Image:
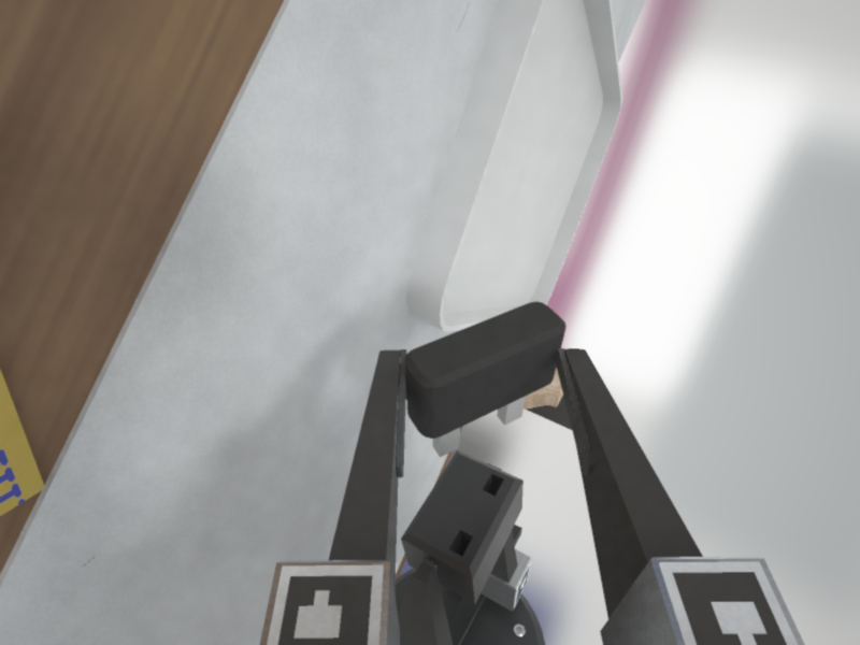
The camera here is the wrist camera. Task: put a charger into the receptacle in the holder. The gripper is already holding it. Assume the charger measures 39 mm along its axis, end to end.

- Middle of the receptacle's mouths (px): [477, 512]
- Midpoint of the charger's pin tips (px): [478, 432]
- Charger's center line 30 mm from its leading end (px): [485, 363]
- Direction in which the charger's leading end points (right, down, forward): [0.00, 0.73, 0.68]
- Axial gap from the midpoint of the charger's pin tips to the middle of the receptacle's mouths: 28.1 mm
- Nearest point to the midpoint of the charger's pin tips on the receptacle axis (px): [474, 462]
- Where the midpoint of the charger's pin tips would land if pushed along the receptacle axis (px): [481, 483]
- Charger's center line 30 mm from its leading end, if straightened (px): [474, 361]
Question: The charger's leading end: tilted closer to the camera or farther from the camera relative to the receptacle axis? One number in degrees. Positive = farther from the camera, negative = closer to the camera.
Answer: 1
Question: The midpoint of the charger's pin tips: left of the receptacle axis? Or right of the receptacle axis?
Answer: Right
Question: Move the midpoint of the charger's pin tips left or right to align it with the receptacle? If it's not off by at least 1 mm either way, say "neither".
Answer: Left
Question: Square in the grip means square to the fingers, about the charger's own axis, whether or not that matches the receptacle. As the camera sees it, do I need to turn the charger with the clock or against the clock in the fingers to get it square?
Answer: with
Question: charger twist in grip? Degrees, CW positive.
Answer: -29°
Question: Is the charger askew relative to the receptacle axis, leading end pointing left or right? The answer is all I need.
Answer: Left
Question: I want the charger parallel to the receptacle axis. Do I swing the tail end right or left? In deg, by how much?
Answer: Left, 5 degrees
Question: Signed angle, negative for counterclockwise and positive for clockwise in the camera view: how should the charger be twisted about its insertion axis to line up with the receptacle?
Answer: -30°
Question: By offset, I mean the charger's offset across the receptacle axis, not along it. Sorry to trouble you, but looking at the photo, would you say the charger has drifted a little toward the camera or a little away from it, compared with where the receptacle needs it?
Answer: away
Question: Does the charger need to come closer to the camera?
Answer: Yes.
